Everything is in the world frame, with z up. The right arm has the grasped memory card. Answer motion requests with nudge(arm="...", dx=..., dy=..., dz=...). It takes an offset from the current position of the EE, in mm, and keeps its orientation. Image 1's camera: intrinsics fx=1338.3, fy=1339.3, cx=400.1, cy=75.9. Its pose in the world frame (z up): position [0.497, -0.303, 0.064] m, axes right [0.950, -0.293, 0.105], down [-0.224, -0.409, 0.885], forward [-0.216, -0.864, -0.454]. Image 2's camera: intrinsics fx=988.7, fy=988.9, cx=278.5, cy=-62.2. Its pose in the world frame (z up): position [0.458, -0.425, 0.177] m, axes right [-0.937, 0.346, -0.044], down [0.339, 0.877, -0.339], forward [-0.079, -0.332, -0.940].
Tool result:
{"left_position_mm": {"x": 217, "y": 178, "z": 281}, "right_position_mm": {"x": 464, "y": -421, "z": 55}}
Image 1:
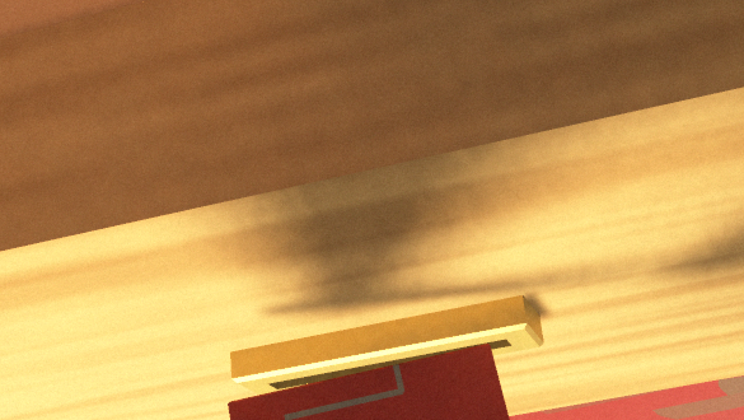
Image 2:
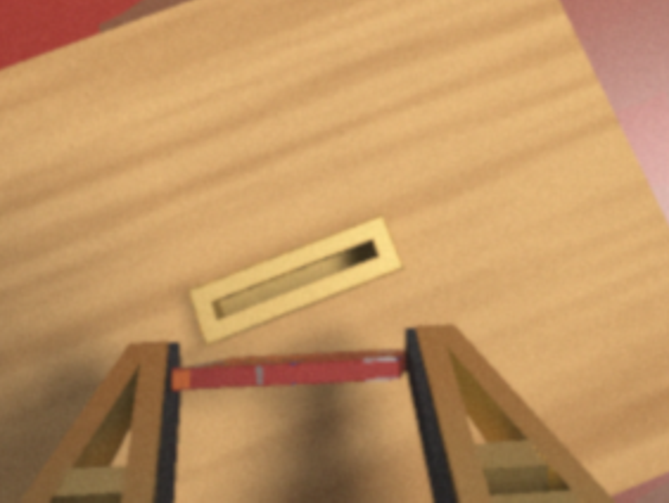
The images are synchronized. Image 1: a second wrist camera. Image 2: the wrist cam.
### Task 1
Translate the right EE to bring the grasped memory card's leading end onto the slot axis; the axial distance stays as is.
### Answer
nudge(arm="right", dx=0, dy=-11, dz=0)
